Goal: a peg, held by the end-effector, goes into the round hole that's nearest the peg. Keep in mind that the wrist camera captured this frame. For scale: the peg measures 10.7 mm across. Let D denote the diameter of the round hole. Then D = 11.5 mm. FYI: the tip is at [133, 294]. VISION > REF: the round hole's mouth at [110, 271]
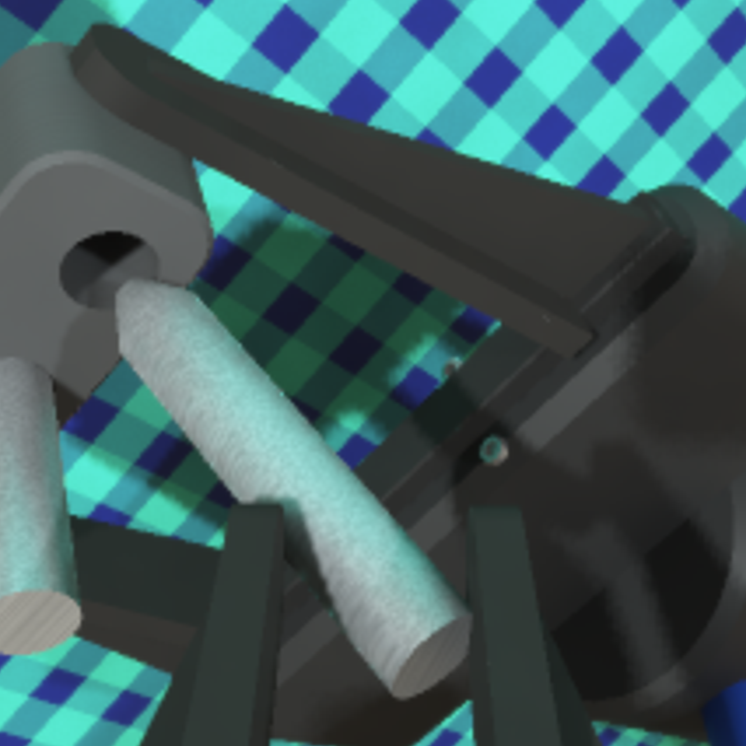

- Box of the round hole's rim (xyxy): [59, 231, 160, 309]
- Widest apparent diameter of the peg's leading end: 42 px
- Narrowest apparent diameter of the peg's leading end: 27 px
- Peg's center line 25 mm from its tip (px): [249, 432]
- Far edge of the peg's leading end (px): [135, 308]
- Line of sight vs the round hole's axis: 39.1 deg
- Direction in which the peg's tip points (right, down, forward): [-0.59, -0.59, 0.55]
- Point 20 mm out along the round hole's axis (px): [132, 390]
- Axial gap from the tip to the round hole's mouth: 1.4 mm
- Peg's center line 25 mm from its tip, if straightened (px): [165, 448]
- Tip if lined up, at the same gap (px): [111, 279]
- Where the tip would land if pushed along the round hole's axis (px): [132, 286]
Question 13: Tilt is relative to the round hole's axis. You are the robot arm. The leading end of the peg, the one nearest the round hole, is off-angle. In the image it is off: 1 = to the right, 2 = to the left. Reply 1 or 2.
2
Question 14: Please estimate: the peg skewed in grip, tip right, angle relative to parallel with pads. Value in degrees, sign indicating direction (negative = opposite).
-37.2
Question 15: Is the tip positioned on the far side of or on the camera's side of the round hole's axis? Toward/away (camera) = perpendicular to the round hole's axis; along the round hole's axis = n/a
Far side
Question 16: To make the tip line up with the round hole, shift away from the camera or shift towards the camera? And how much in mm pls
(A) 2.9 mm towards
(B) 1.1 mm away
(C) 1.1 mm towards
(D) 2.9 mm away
A
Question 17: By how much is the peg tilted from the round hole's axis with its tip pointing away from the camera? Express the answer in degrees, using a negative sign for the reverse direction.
-5.4
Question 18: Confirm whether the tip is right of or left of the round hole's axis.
Right
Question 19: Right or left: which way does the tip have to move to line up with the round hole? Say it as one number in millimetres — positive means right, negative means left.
-2.1
